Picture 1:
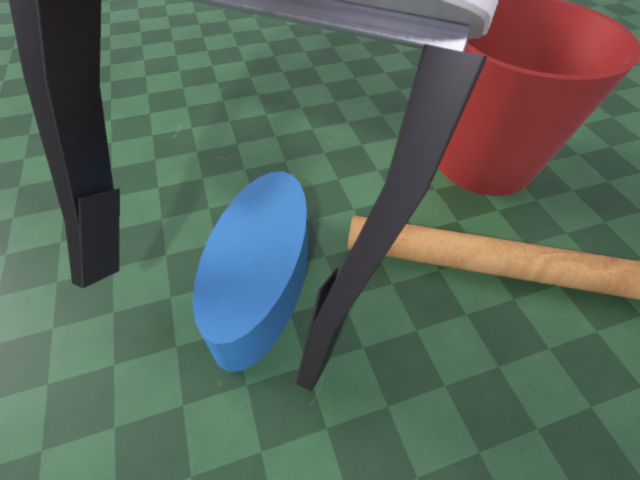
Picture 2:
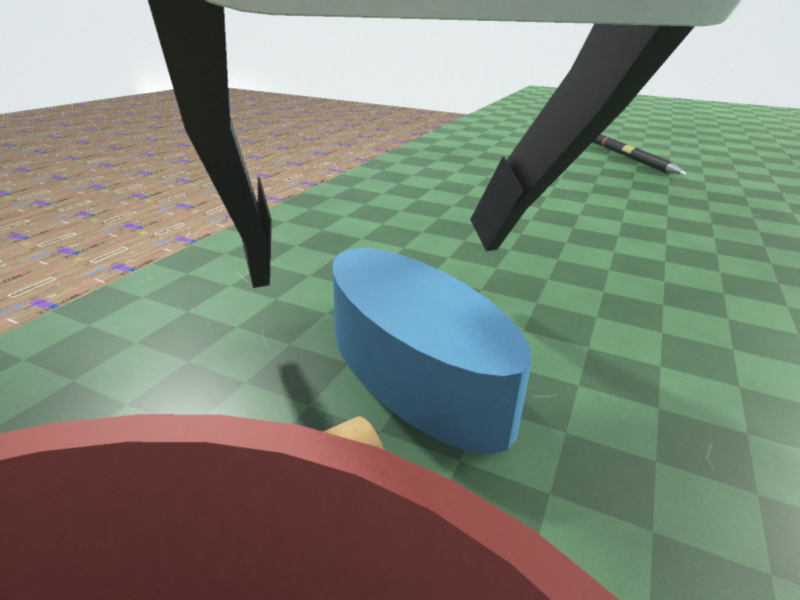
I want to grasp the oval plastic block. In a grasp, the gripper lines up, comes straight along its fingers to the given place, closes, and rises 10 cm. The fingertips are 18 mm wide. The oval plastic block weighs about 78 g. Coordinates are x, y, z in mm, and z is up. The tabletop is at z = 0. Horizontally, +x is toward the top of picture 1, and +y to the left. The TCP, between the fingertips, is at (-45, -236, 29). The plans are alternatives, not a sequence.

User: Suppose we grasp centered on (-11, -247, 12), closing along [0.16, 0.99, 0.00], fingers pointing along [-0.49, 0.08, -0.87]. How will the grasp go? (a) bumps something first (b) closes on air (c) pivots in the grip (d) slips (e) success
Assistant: e

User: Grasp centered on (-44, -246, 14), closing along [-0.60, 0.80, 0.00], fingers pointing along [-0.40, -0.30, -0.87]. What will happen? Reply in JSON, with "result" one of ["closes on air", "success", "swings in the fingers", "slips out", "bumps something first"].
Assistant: {"result": "bumps something first"}

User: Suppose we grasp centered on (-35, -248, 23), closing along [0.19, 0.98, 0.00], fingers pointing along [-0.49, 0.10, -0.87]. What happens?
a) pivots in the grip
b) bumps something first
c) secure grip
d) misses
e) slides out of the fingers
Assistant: c

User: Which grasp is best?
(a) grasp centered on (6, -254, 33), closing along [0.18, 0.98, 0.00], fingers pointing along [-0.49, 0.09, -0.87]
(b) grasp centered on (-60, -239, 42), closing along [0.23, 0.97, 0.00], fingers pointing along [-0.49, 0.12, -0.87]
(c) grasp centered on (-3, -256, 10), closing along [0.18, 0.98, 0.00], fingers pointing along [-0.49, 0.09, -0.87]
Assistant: (c)

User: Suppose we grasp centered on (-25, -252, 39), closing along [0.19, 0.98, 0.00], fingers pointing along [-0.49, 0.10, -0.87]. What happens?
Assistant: The fingers miss it, and close on air.

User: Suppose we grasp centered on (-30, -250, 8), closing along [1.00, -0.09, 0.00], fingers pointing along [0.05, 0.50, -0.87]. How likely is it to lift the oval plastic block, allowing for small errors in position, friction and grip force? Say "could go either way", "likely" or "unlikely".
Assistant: unlikely

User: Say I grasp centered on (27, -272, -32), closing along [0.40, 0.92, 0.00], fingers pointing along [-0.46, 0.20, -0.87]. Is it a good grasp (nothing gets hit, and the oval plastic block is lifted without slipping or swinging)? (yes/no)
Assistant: no

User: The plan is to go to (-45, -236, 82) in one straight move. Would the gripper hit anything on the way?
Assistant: No.

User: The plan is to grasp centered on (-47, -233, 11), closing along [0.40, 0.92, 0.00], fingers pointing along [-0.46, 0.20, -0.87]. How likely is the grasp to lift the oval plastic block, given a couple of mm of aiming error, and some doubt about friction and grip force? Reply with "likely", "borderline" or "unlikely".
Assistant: likely
